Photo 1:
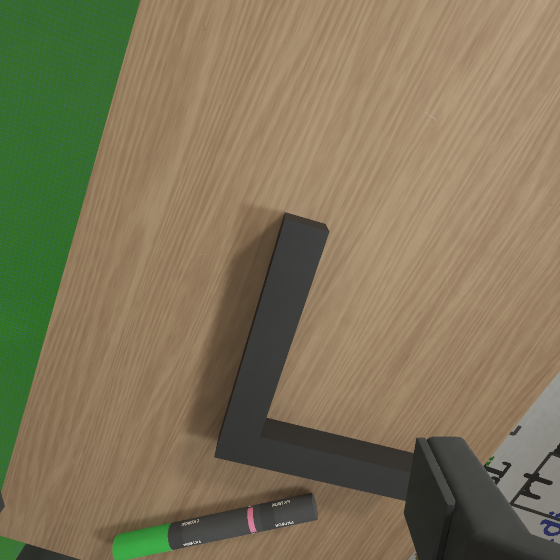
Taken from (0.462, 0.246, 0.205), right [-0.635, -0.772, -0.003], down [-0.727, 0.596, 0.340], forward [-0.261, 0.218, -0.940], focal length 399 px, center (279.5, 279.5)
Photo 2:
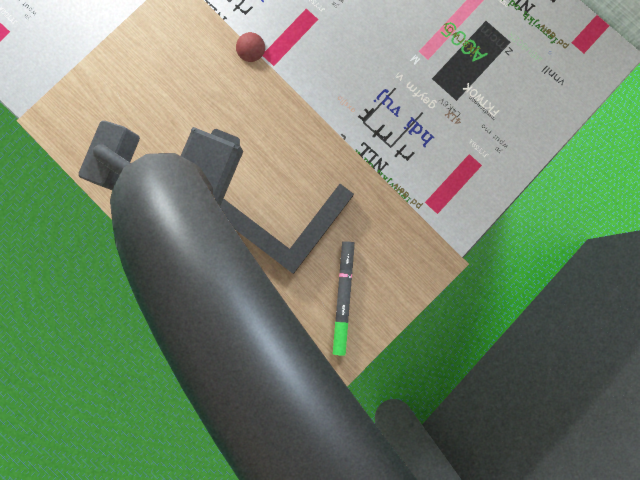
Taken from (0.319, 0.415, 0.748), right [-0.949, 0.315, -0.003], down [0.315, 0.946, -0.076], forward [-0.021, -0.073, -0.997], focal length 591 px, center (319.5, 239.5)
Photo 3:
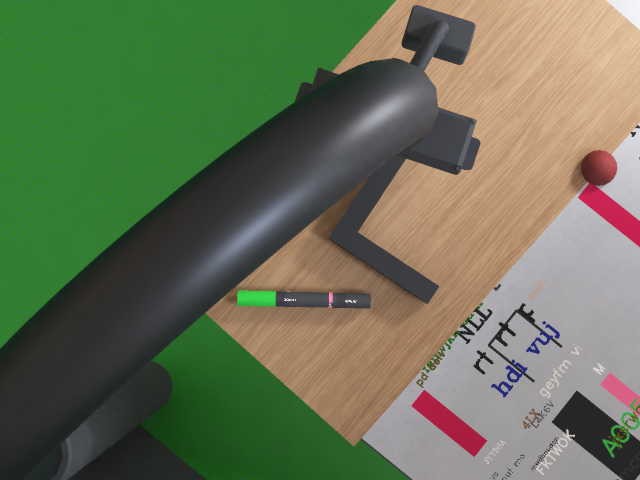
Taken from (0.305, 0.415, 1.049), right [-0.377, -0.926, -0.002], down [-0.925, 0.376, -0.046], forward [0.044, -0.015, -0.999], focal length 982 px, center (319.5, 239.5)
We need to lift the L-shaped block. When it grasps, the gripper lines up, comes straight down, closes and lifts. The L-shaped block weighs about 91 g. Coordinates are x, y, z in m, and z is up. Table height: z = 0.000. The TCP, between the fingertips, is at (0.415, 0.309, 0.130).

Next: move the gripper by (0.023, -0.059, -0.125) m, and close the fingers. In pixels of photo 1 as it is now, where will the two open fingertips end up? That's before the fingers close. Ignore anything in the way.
(203, 178) and (407, 182)

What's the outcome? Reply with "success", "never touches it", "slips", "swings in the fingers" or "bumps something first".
never touches it

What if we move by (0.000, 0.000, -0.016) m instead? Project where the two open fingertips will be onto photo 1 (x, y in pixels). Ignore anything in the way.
(33, 424) and (392, 430)

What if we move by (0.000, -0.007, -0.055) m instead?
(109, 340) and (381, 345)
